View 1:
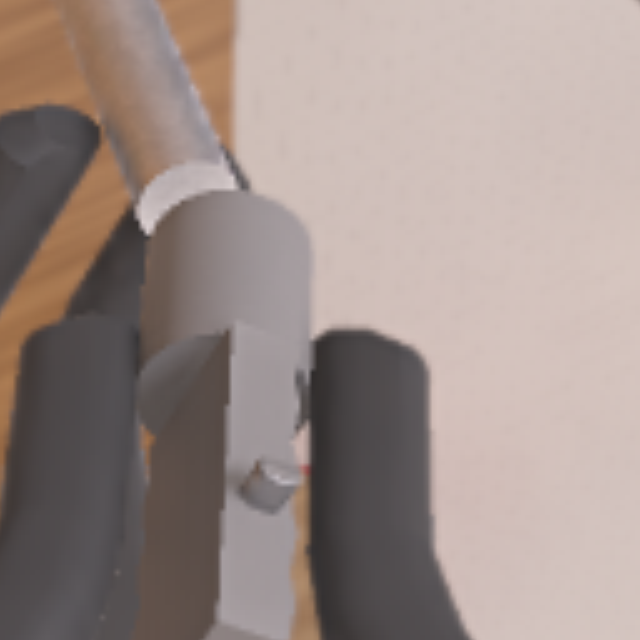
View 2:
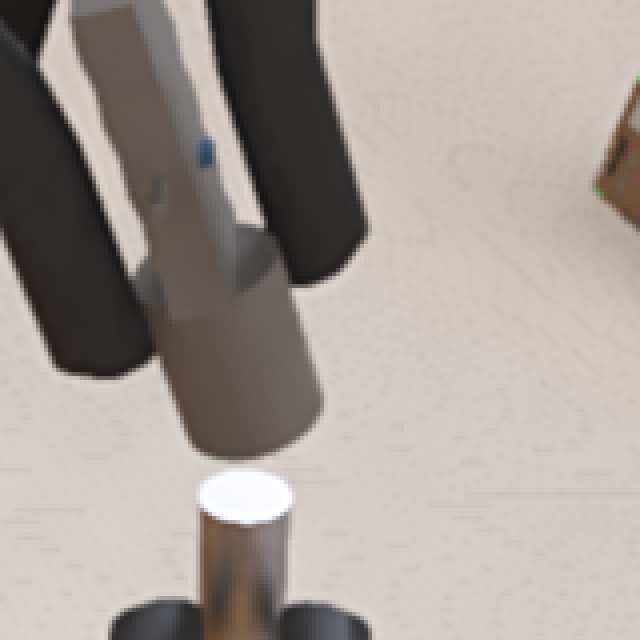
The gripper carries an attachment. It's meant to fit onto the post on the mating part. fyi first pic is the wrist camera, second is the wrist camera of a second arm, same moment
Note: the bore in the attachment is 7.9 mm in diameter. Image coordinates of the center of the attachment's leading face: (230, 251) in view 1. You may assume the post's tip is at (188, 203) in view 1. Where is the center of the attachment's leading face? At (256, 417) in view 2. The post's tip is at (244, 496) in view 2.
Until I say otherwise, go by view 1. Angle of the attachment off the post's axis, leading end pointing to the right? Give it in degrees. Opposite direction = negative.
16.6
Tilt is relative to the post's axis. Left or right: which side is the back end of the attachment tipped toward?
Left
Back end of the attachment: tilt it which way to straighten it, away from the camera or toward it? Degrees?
Away from the camera, 6.6°
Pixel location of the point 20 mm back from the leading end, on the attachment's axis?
(219, 459)
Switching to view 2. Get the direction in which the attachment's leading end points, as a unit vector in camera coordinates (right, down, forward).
[0.23, 0.74, 0.63]
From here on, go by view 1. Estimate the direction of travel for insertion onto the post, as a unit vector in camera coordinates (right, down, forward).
[-0.30, -0.62, 0.73]
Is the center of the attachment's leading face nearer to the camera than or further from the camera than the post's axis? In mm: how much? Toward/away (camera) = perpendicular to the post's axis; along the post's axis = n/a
0 mm
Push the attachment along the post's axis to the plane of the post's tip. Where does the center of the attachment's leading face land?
(205, 190)
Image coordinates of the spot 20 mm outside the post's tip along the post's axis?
(269, 398)
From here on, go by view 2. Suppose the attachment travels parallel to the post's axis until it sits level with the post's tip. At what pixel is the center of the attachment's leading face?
(253, 487)
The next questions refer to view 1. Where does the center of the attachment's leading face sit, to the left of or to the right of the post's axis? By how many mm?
1 mm right
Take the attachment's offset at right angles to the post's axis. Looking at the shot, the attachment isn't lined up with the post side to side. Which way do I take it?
Left
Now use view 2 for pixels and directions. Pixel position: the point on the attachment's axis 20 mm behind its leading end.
(184, 205)
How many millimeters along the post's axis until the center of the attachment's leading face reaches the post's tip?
7 mm
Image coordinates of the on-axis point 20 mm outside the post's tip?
(250, 270)
